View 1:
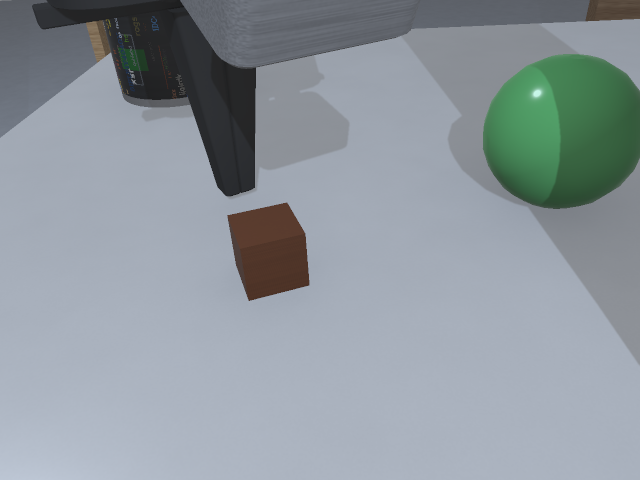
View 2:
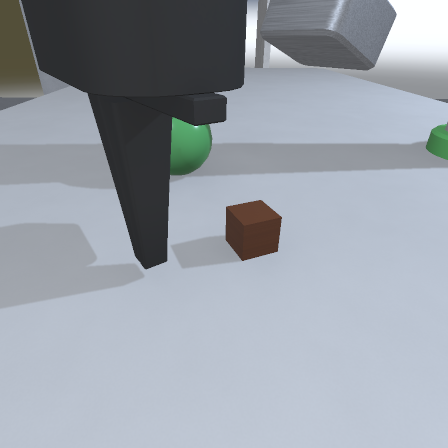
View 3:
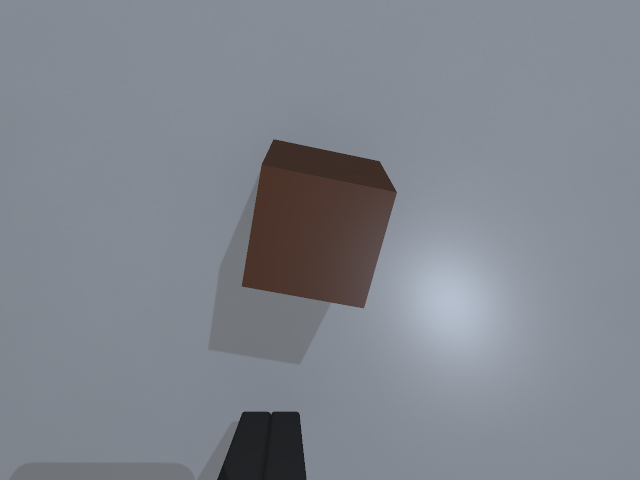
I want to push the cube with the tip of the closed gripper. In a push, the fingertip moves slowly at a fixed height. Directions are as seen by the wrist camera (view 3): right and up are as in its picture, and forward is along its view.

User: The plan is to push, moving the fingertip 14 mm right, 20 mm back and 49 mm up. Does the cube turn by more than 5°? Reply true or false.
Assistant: true
